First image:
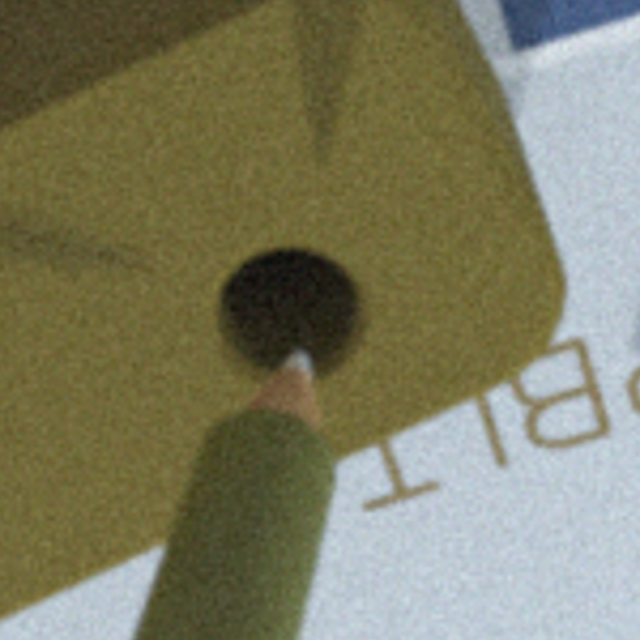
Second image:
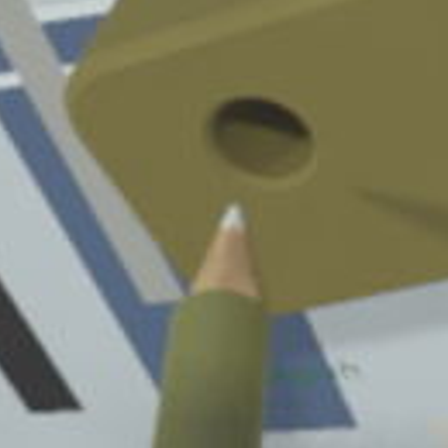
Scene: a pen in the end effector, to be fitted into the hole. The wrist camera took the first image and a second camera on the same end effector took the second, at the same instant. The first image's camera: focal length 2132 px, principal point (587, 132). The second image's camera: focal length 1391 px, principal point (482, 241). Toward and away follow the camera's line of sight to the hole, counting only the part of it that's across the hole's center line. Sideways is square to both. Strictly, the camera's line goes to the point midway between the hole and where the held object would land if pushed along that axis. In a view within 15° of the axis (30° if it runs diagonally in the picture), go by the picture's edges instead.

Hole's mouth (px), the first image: (288, 315)
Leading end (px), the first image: (300, 357)
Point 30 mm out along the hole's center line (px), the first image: (305, 507)
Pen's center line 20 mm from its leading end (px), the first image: (262, 484)
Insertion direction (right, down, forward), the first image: [-0.17, -0.41, 0.90]
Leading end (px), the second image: (234, 209)
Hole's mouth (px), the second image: (260, 144)
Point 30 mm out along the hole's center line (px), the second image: (189, 318)
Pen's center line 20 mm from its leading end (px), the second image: (220, 336)
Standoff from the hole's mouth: 10.3 mm
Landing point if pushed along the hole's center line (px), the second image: (257, 154)
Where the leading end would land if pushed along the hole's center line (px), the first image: (294, 298)
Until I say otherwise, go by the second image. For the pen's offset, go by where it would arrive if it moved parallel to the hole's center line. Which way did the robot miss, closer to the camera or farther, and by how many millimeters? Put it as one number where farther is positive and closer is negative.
+1.8 mm
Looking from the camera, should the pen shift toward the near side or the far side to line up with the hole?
Near side
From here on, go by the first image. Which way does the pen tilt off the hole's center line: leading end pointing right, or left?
Right
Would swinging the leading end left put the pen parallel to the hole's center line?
Yes
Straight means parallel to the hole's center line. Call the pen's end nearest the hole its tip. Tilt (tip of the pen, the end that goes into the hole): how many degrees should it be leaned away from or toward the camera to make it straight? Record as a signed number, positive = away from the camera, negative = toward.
-2.5°
